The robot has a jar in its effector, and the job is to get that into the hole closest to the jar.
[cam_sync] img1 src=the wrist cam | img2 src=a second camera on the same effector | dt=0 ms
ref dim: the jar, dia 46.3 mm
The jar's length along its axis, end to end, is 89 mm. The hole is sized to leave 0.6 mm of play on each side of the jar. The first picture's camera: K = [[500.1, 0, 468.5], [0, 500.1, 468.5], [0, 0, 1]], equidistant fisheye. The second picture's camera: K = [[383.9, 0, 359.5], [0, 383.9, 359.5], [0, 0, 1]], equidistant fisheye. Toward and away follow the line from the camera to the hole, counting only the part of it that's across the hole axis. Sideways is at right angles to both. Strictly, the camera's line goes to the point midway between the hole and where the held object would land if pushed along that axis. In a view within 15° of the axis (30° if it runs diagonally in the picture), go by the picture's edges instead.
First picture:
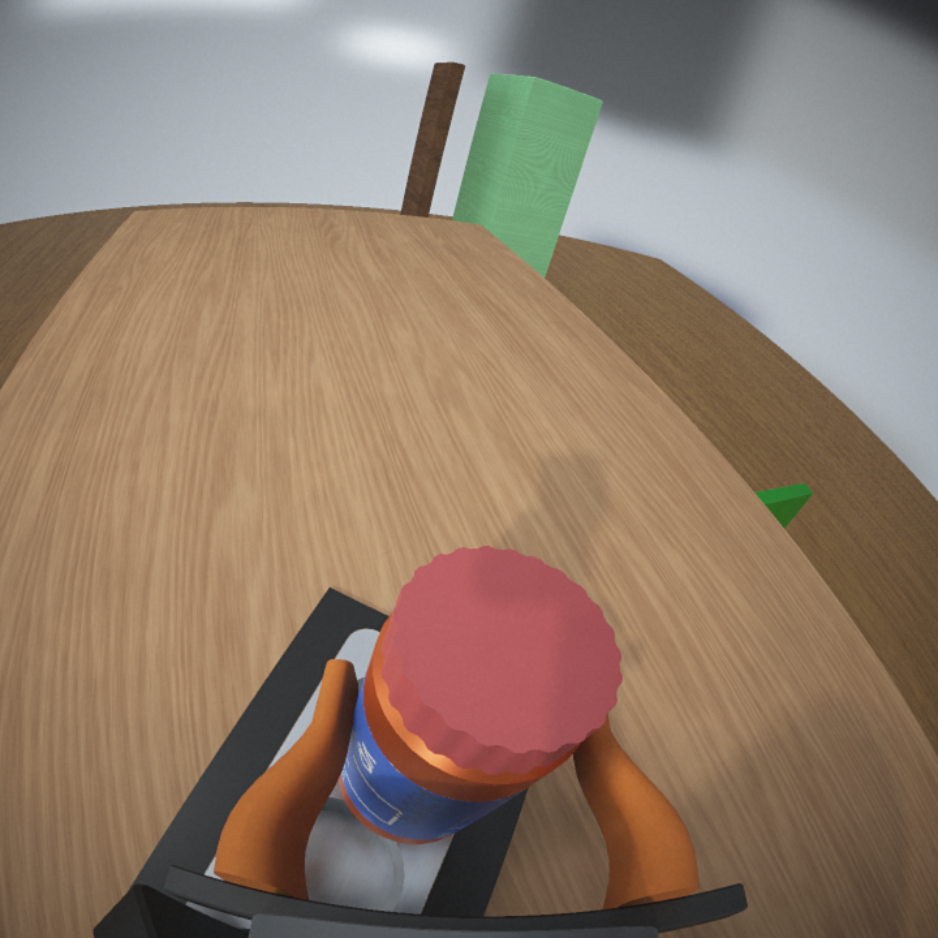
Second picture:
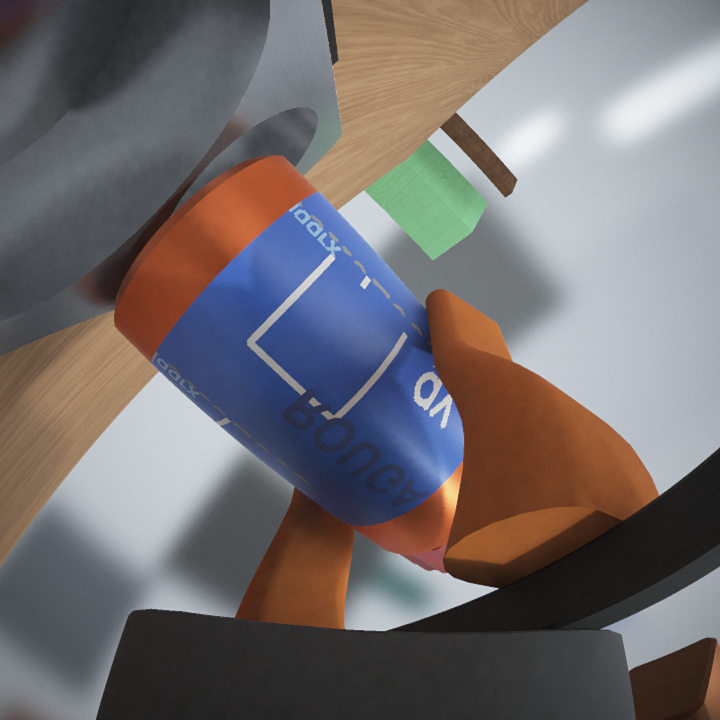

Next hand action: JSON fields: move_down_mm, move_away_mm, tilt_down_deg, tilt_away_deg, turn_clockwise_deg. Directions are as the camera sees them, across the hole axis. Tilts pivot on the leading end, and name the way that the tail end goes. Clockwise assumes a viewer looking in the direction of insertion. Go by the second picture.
{"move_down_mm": -13.1, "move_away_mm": 8.5, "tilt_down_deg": -2, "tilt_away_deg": -5, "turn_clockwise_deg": 0}
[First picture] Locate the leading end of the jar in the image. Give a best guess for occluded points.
(410, 776)
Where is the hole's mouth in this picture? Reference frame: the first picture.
(391, 736)
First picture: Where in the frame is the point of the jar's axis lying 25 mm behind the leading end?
(428, 753)
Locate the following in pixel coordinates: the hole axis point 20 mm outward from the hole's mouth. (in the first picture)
(398, 717)
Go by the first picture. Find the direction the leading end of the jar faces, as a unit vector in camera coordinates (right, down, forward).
[-0.30, 0.76, 0.58]
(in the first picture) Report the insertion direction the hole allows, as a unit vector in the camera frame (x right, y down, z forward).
[-0.23, 0.73, 0.64]
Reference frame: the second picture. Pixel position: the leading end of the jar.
(194, 236)
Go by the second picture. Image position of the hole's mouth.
(240, 192)
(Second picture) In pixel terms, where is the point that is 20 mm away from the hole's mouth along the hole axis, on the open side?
(304, 253)
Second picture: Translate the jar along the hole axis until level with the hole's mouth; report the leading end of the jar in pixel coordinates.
(187, 230)
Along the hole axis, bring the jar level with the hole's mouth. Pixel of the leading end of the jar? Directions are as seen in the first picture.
(409, 778)
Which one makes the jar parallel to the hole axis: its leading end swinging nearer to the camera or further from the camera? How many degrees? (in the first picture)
further, 5°
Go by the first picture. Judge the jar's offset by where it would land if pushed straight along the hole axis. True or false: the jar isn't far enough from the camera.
True
